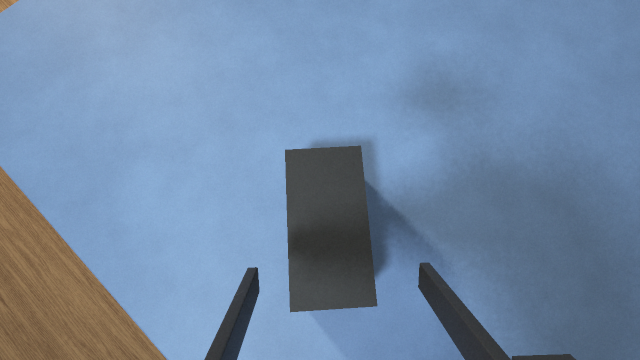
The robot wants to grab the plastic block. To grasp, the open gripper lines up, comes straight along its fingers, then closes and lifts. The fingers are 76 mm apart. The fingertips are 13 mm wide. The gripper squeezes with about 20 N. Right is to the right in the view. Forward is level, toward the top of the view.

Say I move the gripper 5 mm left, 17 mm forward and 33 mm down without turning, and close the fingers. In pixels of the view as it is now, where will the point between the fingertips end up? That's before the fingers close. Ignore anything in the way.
(326, 242)

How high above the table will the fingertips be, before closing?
57 mm

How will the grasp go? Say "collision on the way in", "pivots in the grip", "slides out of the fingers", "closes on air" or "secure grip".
closes on air
